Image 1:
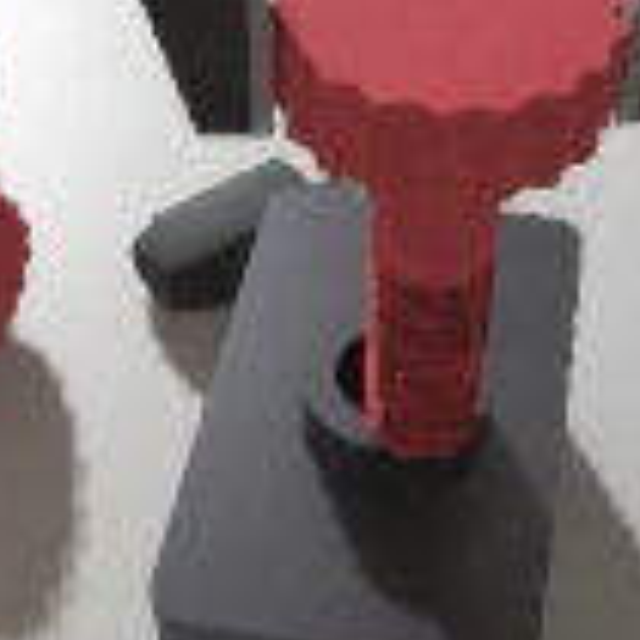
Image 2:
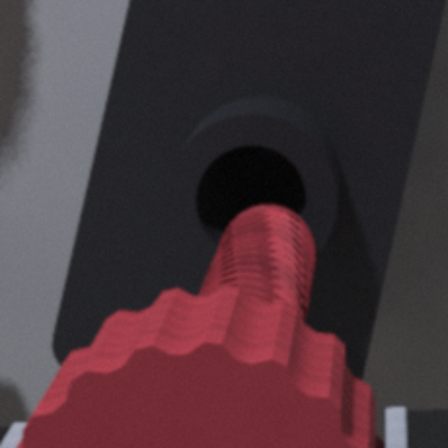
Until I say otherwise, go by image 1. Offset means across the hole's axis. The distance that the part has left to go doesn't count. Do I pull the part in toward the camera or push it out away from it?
Push it out away from the camera, 5.9 mm.
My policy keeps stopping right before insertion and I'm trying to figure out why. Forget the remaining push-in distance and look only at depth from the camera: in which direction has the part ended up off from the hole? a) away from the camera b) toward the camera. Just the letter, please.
b
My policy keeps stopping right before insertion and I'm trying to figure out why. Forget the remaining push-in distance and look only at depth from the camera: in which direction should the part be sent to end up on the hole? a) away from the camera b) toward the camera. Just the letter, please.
a
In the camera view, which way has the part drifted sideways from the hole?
To the right
